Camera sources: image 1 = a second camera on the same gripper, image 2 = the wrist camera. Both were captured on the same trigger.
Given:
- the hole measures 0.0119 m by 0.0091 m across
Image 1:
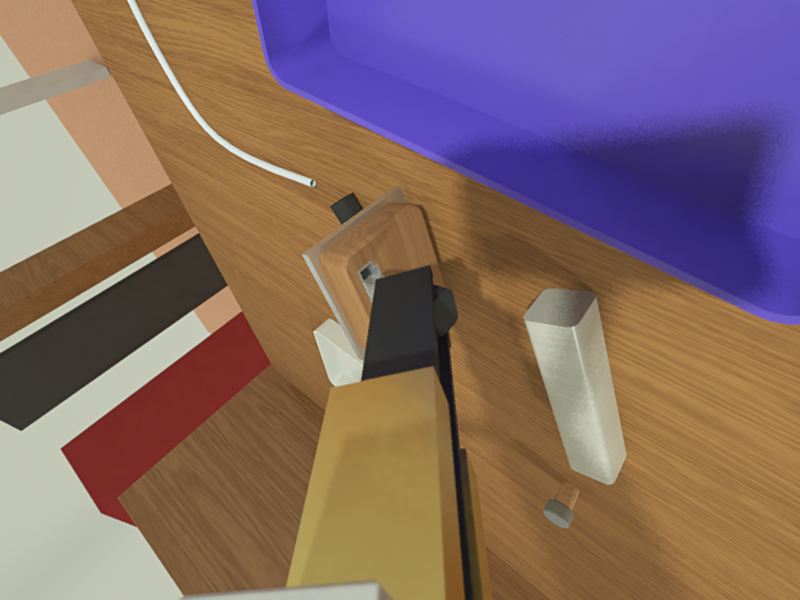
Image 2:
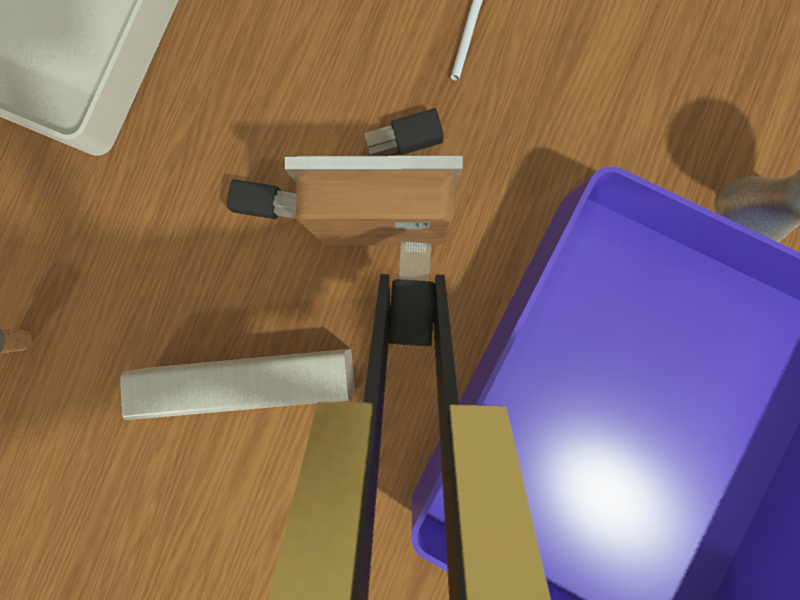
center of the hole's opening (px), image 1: (370, 278)
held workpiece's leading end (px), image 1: (372, 288)
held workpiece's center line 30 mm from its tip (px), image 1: (426, 306)
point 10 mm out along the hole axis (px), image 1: (385, 282)
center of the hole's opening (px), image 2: (412, 225)
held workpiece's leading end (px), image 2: (416, 243)
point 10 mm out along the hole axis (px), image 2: (412, 249)
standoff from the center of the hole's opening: 8.8 mm
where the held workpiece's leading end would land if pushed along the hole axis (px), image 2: (416, 221)
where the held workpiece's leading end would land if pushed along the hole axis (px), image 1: (358, 284)

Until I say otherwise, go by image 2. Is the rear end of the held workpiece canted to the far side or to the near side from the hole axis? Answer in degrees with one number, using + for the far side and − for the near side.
-1.1

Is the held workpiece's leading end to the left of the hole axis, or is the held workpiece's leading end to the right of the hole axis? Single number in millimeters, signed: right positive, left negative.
1.6

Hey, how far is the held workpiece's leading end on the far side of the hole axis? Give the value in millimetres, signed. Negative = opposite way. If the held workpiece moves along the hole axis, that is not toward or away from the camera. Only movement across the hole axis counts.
-6.5

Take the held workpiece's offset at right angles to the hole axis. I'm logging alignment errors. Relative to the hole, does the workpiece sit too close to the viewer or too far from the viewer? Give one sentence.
It sits too close to the viewer.
